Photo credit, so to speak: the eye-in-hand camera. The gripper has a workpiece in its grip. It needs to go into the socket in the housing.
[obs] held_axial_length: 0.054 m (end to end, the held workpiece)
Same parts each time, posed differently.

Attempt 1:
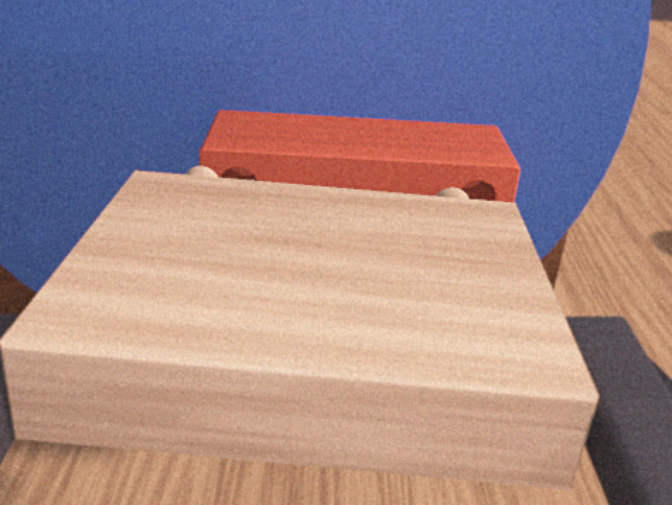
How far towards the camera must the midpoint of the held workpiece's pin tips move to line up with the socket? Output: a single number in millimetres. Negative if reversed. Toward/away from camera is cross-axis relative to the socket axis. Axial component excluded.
-2
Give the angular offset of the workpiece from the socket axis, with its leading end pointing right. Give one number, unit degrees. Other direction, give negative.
+2
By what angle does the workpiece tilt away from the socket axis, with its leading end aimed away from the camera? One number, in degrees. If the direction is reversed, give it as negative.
+2
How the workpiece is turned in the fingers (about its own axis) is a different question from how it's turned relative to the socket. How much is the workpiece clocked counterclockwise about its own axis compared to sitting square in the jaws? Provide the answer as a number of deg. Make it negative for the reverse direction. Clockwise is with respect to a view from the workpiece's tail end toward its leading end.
-4
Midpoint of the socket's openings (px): (358, 192)
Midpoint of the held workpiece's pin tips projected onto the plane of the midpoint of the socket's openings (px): (326, 180)

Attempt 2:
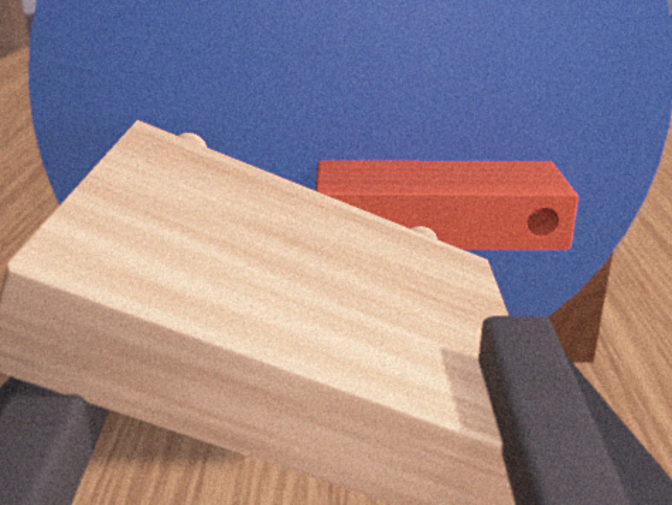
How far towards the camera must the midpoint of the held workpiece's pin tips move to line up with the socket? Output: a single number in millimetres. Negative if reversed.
-22
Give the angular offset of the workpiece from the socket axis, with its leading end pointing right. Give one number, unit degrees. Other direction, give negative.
0
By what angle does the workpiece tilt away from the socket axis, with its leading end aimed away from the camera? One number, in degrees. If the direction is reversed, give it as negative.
0
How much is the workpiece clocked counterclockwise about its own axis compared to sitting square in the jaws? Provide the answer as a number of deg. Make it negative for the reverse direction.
-23
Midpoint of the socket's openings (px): (444, 222)
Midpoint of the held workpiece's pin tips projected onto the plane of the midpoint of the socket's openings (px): (312, 143)
